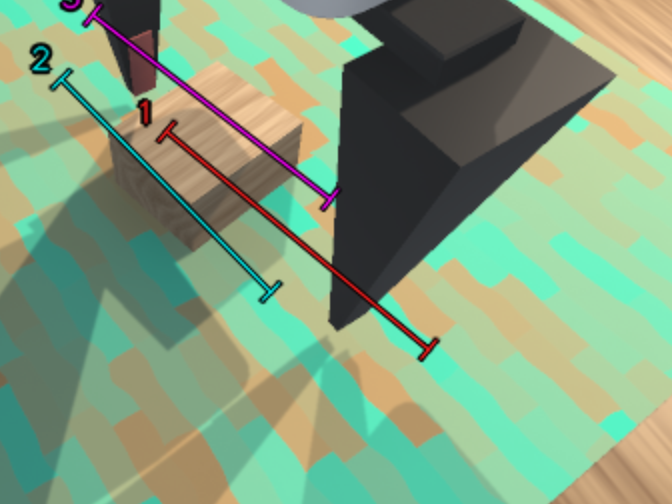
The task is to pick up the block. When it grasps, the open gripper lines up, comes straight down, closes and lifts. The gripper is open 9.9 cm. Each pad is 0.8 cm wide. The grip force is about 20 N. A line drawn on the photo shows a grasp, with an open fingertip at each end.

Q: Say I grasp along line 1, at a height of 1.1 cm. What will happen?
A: A finger hits the block on the way in.
